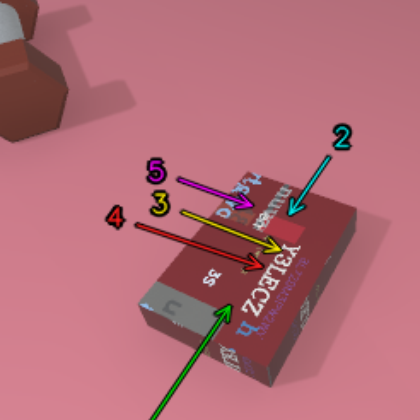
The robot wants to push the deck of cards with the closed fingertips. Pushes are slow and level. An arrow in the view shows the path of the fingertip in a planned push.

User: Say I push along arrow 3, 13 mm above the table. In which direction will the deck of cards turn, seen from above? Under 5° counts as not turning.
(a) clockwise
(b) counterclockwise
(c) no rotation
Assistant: a

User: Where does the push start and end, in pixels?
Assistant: From (182, 212) to (279, 250)
